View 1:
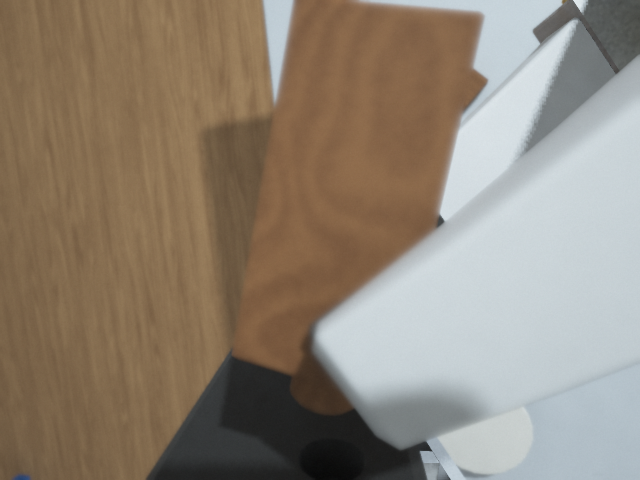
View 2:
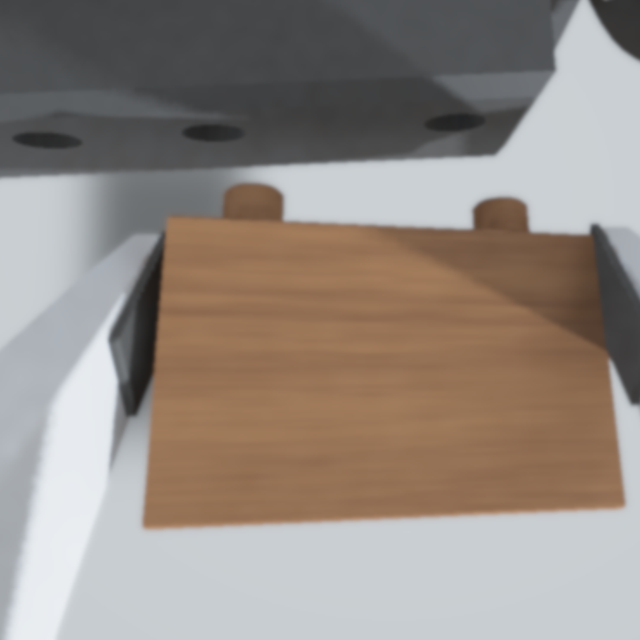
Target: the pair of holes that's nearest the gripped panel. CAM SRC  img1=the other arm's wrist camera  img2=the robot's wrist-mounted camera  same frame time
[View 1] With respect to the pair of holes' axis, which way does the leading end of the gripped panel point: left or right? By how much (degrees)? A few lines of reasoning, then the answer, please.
Leading end at (349, 350)
30 mm back along its center line: (392, 151)
If it were straight, that would be at (359, 146)
The difference has a component of 33.1 px right
At about 7.16 px/mm, that's 33.1 / 7.16 = 4.6 mm
Its tail end leans asin(4.6 / 30) = 9° that way, so its leading end points left
Answer: 9° left

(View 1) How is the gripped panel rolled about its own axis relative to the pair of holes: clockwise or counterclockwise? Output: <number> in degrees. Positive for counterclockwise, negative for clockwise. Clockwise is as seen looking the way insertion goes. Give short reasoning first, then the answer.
Across its leading end, its midline runs from (326, 343) to (373, 357)
Matched to the pair of holes, that would run from (325, 345) to (374, 355)
So it's rolled about 12° clockwise
Answer: -12

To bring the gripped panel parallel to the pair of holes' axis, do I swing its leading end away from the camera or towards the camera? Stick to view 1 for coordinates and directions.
Away

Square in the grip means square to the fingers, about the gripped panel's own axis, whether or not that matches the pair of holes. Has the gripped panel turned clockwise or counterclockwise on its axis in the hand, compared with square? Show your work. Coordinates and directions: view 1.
Across its leading end, its midline runs from (326, 343) to (373, 357)
Square in the fingers, that would run from (325, 345) to (374, 355)
So it's rolled about 12° clockwise
Answer: Clockwise

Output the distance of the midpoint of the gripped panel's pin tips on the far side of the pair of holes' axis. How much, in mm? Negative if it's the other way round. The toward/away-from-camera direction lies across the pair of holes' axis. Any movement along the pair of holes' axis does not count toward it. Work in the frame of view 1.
-5.9

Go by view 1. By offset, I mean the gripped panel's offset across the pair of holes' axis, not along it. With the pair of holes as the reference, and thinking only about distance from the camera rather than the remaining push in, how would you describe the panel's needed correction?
Further from the camera
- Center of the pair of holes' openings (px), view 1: (335, 394)
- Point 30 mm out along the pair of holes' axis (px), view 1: (342, 216)
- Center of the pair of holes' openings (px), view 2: (335, 128)
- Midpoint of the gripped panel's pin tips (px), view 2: (381, 197)
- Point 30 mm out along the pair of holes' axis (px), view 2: (343, 350)
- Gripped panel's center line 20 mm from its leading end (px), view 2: (383, 350)
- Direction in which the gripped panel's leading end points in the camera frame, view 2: [-0.02, -0.95, 0.32]
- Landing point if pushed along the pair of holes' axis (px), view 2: (377, 122)
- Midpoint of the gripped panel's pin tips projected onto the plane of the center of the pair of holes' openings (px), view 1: (346, 414)

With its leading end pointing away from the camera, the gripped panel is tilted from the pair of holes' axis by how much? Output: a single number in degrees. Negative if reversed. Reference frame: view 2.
9

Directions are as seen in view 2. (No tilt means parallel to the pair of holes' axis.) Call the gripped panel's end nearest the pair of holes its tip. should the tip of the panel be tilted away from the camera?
no
